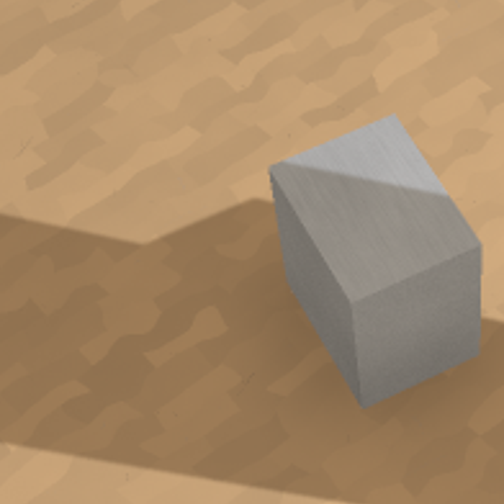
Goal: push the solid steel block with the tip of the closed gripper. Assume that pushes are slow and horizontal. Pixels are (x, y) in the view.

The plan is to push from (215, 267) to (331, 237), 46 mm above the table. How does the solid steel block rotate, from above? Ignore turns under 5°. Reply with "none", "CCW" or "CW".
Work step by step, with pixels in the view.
In the view, it goes mostly right.
The center of mass is at (378, 264). Projected to the push's height, it's at (377, 251).
The push's line passes above the center of mass.
Pushing right, above the center of mass, turns it clockwise.
Answer: CW
